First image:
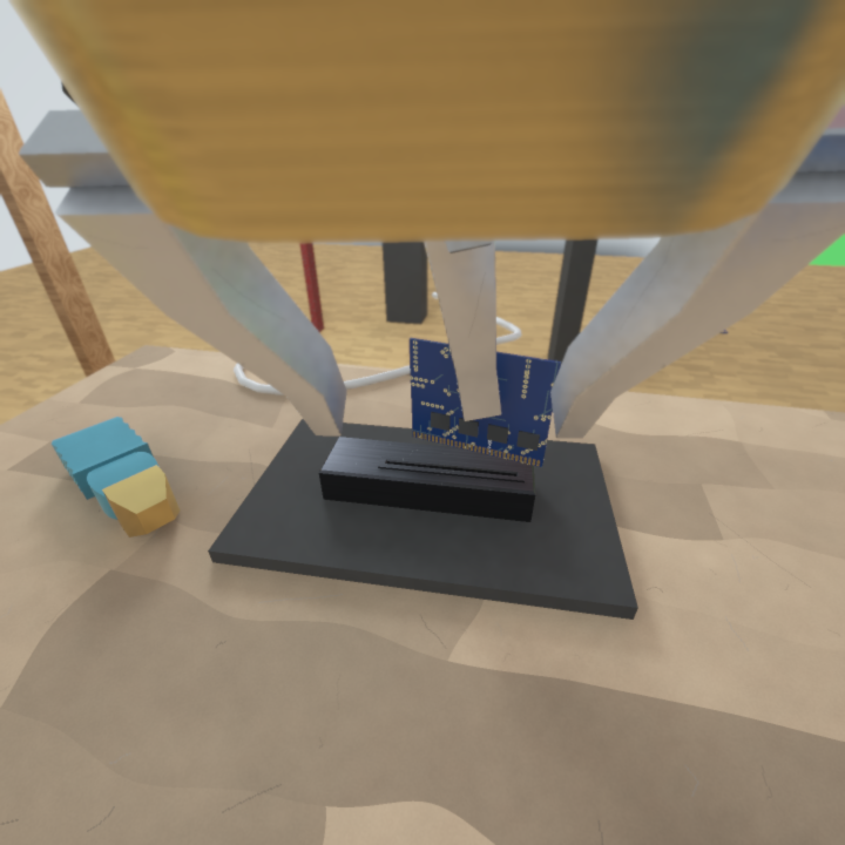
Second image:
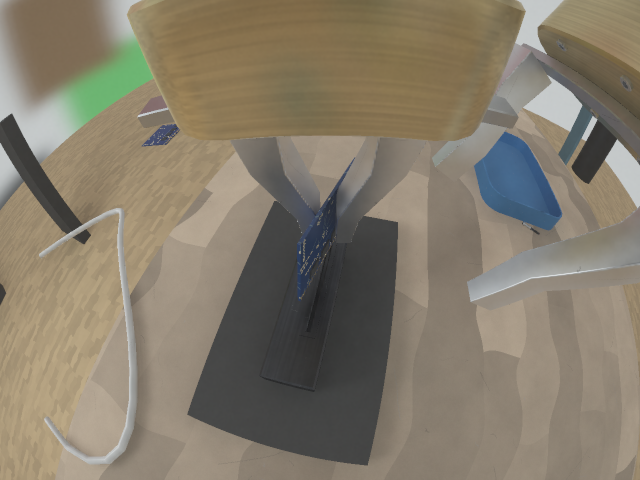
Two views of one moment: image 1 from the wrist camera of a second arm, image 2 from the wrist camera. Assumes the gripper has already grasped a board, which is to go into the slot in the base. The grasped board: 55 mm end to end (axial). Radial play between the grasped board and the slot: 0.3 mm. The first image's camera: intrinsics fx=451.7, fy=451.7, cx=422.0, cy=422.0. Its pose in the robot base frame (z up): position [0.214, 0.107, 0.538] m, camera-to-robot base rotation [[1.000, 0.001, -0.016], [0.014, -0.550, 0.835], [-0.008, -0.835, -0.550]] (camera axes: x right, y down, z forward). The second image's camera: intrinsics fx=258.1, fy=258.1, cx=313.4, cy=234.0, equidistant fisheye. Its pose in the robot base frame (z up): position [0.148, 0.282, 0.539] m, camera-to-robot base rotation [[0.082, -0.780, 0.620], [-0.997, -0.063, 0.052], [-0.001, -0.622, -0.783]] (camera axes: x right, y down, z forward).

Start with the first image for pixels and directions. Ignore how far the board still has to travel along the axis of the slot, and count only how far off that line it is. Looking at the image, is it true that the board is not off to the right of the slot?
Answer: No
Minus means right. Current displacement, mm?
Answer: -11.5 mm
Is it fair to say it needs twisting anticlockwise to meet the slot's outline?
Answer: Yes
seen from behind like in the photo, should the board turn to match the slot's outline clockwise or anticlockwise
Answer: anticlockwise
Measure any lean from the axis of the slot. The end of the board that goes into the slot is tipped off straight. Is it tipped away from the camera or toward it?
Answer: away
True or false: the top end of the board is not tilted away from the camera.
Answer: True
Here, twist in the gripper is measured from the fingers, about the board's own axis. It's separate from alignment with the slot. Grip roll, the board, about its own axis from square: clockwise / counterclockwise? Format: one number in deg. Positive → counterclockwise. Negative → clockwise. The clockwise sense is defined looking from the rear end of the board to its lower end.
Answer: -24
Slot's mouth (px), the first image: [450, 467]
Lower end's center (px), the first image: [474, 450]
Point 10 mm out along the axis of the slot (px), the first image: [451, 451]
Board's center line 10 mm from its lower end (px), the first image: [475, 434]
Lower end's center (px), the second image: [323, 257]
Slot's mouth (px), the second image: [320, 282]
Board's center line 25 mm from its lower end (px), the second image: [327, 232]
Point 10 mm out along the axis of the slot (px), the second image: [321, 274]
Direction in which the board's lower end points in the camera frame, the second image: [-0.05, 0.61, 0.79]
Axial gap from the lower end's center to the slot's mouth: 11.2 mm
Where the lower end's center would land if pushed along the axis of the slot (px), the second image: [322, 267]
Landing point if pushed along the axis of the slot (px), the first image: [473, 468]
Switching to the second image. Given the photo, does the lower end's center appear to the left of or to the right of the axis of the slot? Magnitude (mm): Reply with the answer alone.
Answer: 0.9 mm right
